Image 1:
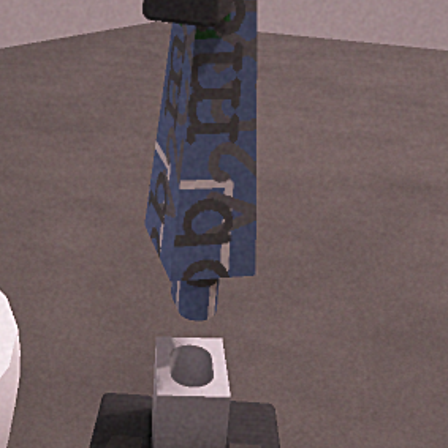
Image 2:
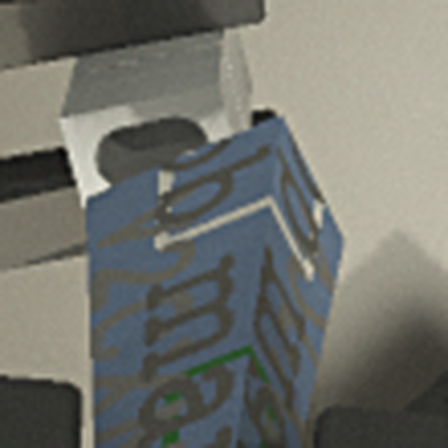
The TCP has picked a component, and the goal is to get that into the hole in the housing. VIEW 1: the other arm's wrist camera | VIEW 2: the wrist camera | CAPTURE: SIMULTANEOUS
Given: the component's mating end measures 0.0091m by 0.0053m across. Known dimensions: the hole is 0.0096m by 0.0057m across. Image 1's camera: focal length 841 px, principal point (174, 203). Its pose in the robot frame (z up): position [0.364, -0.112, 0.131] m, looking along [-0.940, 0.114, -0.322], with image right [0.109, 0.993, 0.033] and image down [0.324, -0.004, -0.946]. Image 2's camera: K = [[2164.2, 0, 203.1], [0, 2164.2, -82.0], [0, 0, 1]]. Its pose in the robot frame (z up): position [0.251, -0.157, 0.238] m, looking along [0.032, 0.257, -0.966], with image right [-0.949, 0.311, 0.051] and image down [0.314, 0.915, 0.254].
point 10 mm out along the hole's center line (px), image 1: (196, 301)

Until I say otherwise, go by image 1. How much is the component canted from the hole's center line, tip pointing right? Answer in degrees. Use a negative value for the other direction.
0.0
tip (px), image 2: (219, 172)

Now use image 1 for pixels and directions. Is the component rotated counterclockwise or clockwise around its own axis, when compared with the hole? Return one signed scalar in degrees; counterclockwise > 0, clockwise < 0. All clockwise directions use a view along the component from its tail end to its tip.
+11.5
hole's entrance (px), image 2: (152, 154)
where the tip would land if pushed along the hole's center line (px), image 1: (190, 341)

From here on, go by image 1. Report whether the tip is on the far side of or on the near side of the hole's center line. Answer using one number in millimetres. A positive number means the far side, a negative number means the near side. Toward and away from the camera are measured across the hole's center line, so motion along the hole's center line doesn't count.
+5.7

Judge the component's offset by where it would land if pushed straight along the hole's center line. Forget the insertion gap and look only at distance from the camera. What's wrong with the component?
Too far from the camera.
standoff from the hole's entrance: 6.1 mm
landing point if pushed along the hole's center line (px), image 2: (222, 141)
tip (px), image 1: (193, 303)
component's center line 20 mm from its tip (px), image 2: (208, 290)

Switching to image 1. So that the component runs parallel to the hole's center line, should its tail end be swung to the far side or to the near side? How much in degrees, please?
0.0°
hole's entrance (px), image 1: (191, 365)
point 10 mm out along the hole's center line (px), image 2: (144, 206)
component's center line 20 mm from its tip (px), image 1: (203, 168)

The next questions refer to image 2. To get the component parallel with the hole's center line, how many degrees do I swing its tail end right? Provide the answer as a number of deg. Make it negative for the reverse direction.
0.0

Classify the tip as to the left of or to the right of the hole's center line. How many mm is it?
5.4 mm right

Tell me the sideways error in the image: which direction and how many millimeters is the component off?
Right, 5.4 mm
